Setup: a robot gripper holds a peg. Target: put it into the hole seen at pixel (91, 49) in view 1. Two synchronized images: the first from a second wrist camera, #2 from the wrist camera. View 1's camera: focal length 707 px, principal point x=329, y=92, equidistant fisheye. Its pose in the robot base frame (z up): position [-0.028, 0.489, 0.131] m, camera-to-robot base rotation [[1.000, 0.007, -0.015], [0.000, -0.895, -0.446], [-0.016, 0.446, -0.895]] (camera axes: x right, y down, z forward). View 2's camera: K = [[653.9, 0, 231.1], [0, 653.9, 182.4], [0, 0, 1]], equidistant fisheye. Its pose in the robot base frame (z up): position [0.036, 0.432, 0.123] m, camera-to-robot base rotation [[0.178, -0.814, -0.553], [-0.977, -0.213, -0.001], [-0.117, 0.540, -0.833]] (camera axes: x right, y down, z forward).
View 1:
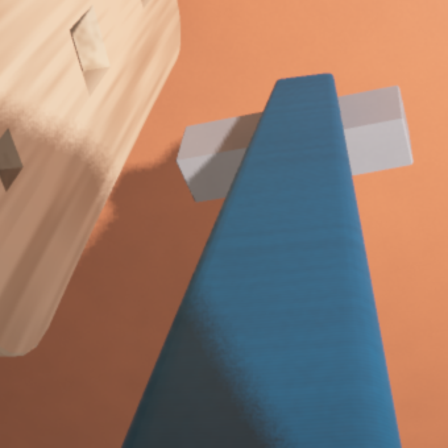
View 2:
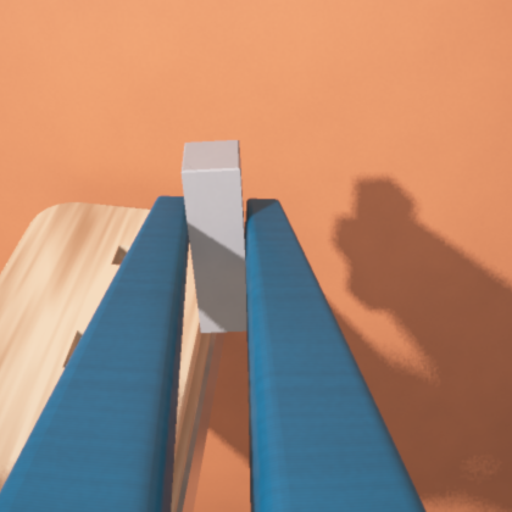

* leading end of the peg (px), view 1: x=189, y=164
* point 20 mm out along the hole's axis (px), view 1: x=224, y=29
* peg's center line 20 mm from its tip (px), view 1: x=307, y=142
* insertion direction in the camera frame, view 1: [-0.99, 0.12, 0.08]
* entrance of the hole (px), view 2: x=94, y=352
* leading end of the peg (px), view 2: x=225, y=315
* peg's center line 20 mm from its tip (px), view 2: x=218, y=233
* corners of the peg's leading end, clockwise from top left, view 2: x=202, y=300, x=248, y=298, x=249, y=331, x=201, y=333
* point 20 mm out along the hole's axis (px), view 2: x=82, y=275
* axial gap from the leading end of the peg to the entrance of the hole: 0.8 cm
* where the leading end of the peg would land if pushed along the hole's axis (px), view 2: x=224, y=343
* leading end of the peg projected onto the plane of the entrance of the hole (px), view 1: x=145, y=168
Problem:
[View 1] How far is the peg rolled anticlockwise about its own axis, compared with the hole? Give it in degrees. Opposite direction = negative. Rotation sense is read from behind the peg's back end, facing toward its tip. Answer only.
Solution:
6.8
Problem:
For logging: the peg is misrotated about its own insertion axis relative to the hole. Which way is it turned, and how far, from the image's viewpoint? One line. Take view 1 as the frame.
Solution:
counterclockwise 6.8 degrees
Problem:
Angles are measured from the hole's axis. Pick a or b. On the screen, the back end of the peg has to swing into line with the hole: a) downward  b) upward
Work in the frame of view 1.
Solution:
a
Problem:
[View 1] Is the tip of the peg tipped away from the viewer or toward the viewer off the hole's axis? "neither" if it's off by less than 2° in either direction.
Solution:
away
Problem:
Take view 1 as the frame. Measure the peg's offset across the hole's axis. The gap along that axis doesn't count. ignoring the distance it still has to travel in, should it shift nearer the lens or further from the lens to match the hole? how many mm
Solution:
nearer the lens, 17 mm
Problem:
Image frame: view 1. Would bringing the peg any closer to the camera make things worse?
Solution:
No
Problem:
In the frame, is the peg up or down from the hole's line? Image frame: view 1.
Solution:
It's down from the line in the frame.
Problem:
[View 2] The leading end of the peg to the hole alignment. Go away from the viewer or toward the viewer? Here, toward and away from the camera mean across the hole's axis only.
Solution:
toward
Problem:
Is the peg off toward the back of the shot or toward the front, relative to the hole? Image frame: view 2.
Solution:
Toward the back
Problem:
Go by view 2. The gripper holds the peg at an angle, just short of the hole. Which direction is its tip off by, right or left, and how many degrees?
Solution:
Right, 5.2 degrees
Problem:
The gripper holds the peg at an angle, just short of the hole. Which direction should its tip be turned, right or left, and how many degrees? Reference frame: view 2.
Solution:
Left, 5.2 degrees
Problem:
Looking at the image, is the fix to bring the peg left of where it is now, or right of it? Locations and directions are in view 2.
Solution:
The fix is to bring it left.
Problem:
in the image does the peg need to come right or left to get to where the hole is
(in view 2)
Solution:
left
